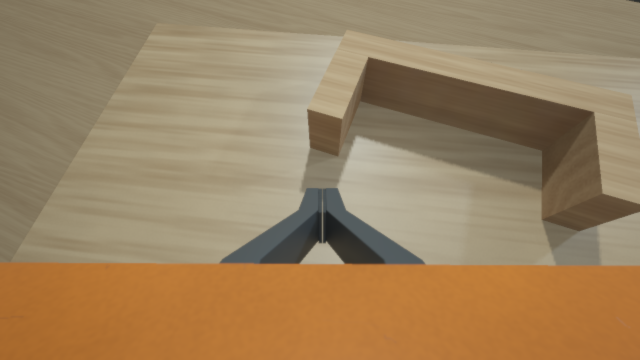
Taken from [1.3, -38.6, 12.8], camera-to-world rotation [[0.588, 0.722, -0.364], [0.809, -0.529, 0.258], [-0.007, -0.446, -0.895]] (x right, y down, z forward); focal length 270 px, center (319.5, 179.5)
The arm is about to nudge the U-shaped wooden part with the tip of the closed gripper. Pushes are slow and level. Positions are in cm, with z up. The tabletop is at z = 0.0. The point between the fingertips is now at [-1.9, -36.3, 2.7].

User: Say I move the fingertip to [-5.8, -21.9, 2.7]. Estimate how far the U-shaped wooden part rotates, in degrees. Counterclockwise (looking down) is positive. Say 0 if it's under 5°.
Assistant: -43

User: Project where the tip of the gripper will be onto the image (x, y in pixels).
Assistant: [479, 19]
